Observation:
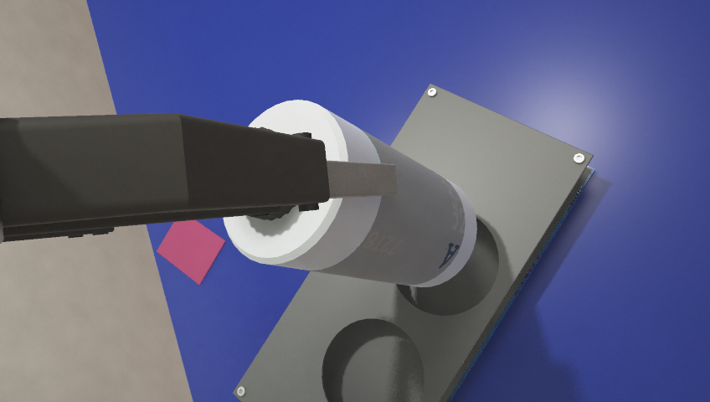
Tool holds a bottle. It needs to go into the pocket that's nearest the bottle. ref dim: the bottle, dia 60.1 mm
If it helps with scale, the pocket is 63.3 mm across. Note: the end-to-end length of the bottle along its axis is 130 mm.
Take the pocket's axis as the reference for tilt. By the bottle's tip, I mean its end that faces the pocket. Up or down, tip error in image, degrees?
Up 2°
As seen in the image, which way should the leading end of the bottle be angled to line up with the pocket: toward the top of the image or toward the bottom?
bottom
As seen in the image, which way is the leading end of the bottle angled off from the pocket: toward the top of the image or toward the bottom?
top
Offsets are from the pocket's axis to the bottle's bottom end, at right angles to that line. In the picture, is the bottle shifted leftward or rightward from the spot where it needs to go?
It's shifted leftward.
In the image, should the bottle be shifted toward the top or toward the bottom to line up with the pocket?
Toward the bottom
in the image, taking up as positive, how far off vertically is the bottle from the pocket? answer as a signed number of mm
+11.2 mm
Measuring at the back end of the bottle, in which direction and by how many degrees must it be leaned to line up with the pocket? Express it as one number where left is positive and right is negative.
-12°
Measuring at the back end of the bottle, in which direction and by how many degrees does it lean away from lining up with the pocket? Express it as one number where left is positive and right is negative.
+12°
